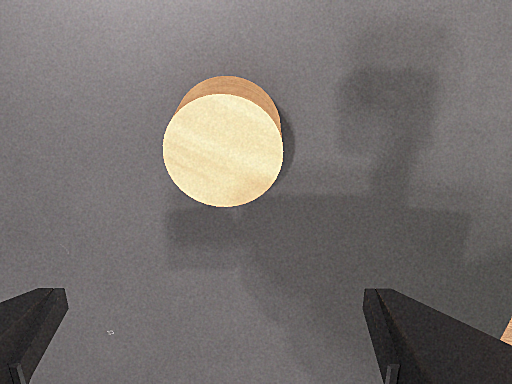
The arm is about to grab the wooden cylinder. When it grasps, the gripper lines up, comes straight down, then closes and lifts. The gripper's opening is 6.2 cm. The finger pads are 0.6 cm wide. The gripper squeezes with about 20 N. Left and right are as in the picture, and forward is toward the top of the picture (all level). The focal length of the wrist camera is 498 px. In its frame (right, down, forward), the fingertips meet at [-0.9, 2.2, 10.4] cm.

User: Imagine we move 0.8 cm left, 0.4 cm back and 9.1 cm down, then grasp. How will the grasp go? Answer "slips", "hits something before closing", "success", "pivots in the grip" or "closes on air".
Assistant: success

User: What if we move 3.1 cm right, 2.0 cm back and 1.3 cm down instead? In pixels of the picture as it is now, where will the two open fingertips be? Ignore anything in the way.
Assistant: [223, 332] and [472, 332]

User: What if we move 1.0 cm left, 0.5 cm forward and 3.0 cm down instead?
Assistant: [65, 208] and [304, 208]

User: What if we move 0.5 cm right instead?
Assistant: [93, 297] and [389, 297]

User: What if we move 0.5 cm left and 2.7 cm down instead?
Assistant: [84, 232] and [324, 232]
